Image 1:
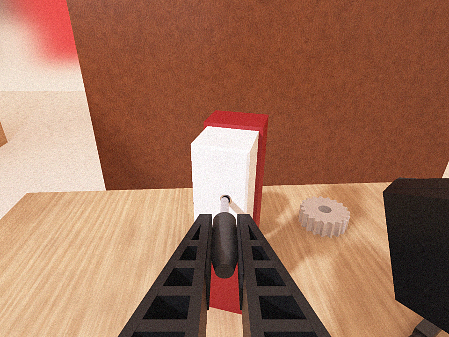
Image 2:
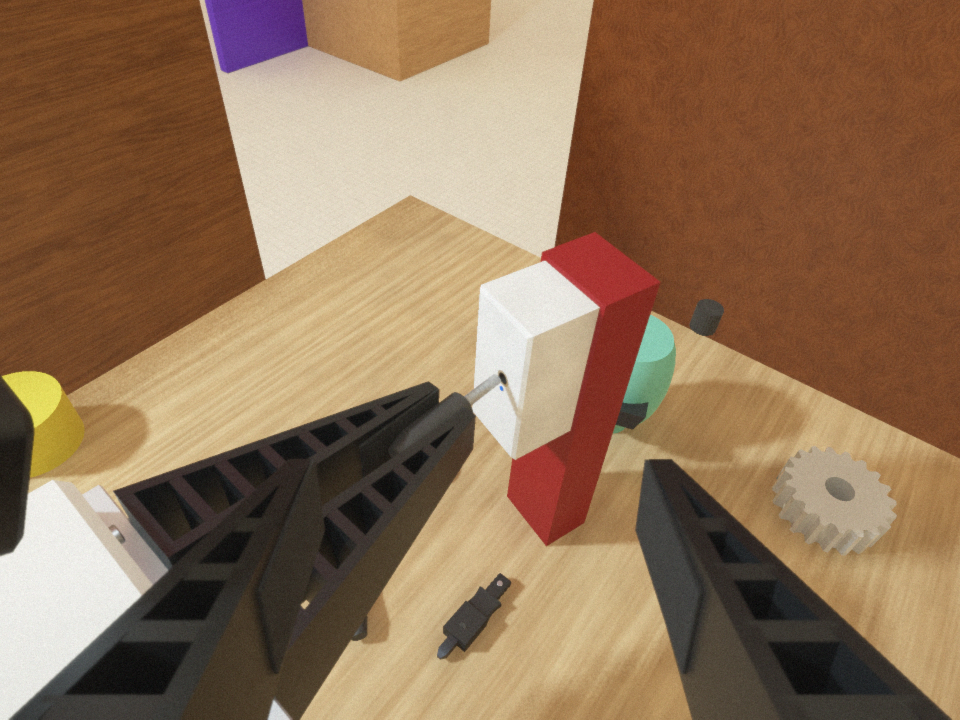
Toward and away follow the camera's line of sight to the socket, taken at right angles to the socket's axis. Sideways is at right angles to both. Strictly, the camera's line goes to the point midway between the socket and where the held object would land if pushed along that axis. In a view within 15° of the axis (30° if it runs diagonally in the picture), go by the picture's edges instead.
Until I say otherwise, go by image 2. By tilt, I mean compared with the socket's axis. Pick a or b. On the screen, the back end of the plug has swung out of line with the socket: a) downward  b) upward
a

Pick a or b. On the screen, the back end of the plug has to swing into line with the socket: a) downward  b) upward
b

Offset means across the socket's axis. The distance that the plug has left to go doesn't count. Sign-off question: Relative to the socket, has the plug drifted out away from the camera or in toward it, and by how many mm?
In toward the camera, 1.0 mm

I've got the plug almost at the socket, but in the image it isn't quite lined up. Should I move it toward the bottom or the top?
bottom

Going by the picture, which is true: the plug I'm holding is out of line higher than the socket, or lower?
higher

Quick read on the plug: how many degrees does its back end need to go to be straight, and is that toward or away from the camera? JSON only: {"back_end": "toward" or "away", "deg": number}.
{"back_end": "away", "deg": 10}

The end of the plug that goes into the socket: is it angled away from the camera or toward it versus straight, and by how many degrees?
Away from the camera, 10°
